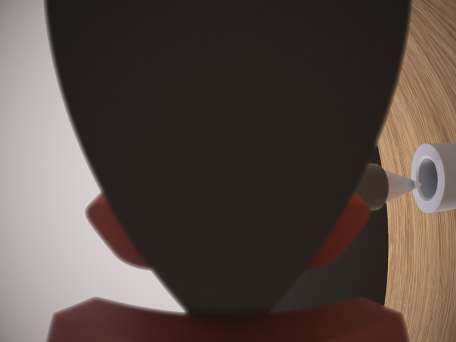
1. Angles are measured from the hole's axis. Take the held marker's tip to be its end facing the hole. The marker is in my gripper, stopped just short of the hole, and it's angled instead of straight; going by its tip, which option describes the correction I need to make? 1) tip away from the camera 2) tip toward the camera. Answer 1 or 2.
2
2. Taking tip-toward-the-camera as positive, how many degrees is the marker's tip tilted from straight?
-21 degrees
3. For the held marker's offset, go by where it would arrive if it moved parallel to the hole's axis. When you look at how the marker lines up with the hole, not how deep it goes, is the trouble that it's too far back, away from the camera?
No
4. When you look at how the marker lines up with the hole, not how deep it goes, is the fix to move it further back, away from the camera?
Yes
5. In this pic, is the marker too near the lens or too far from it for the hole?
Too near
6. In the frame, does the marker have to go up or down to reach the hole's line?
It has to go up in the frame.
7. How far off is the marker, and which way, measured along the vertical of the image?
3 mm toward the bottom
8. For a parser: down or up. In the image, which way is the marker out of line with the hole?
down
